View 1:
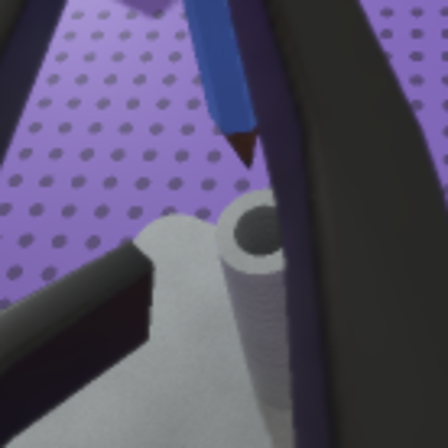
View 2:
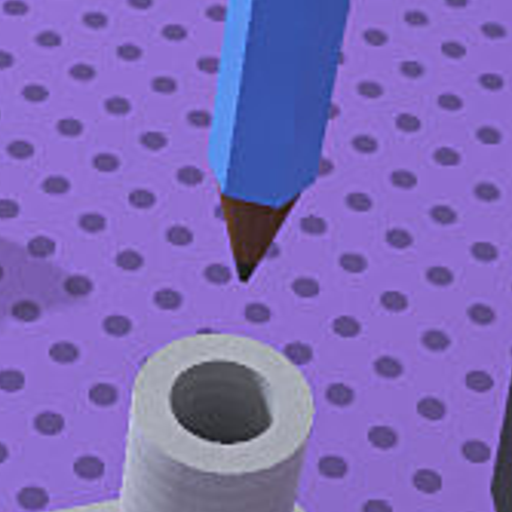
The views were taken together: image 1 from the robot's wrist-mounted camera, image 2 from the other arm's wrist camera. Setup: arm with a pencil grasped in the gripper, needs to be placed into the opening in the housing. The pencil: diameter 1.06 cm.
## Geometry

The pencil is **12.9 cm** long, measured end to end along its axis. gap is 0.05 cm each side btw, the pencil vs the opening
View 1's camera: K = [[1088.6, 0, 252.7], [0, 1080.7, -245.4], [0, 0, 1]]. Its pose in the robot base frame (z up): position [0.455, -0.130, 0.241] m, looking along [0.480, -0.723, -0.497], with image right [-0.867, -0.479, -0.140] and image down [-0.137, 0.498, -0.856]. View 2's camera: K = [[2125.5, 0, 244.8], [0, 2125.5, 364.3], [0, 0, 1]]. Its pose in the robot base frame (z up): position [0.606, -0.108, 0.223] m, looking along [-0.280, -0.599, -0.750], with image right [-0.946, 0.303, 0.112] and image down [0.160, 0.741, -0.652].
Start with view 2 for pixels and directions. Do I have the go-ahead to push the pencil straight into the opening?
Yes. It's lined up and straight, so slide it straight in.
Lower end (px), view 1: (249, 166)
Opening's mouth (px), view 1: (262, 230)
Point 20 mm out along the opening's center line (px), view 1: (248, 163)
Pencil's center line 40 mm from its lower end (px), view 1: (216, 13)
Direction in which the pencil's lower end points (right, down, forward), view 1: [0.14, 0.86, 0.50]
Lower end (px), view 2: (243, 278)
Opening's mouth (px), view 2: (223, 401)
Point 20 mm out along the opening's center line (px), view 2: (244, 272)
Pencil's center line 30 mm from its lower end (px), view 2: (281, 48)
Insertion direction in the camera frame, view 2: [-0.11, 0.65, 0.75]
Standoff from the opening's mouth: 19.2 mm
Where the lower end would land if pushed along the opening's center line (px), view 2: (223, 401)
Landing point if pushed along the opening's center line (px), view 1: (262, 230)
